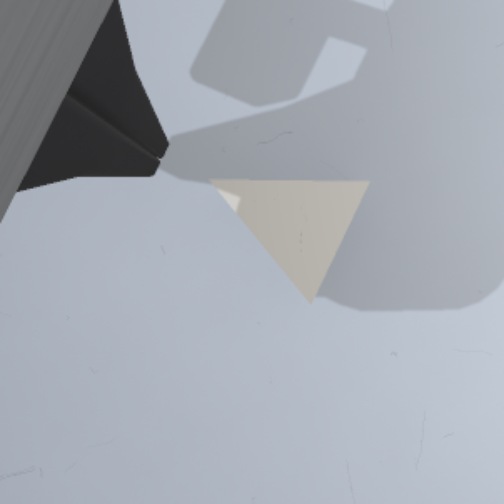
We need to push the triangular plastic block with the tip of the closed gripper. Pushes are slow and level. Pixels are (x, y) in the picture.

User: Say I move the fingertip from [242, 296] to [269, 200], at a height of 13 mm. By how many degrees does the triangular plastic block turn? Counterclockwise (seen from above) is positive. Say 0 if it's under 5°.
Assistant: -31
